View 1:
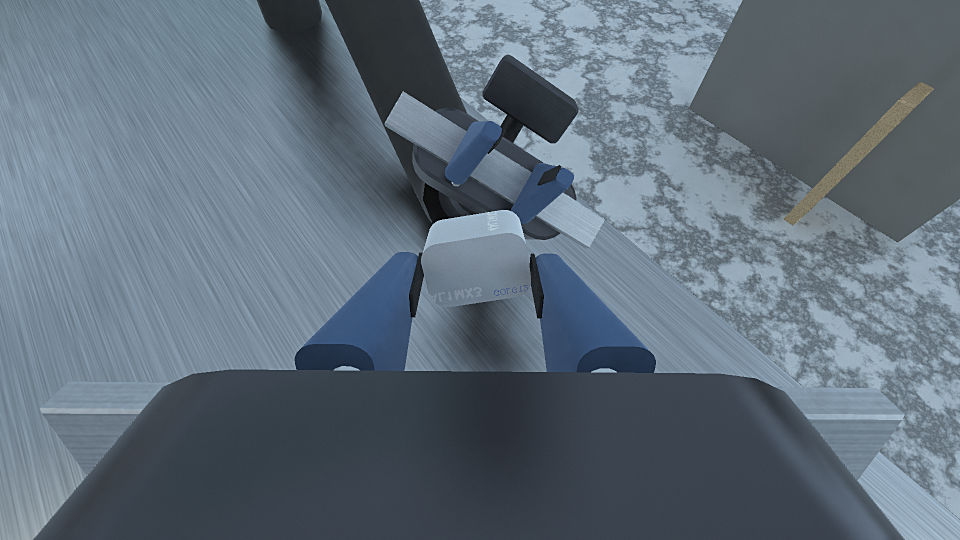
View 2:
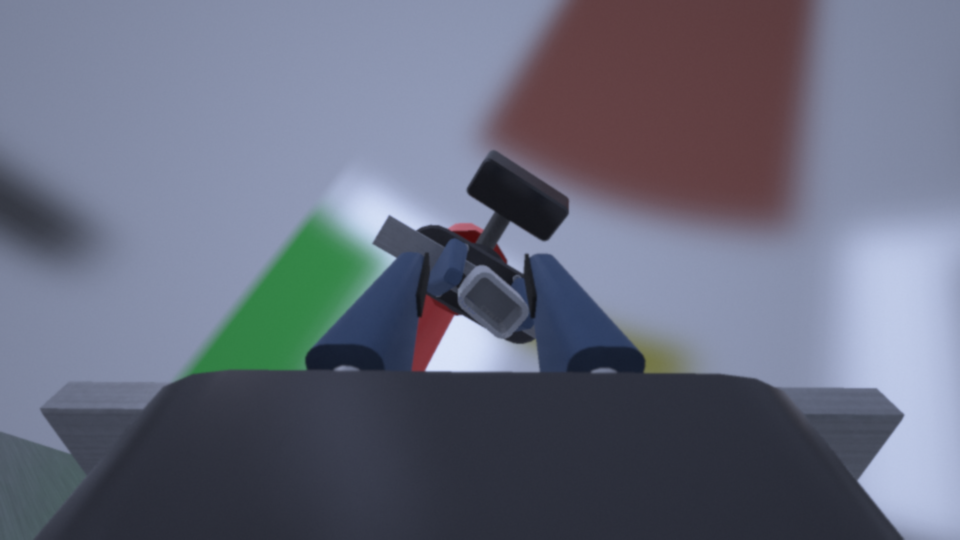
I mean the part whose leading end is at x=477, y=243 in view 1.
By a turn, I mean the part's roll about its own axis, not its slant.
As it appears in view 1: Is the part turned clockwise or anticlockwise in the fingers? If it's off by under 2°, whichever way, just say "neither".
anticlockwise
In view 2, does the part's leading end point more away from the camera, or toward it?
toward
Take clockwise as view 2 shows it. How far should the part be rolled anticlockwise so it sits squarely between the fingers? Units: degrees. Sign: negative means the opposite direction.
10
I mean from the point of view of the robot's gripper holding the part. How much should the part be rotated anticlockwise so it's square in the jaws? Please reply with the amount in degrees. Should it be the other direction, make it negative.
-10
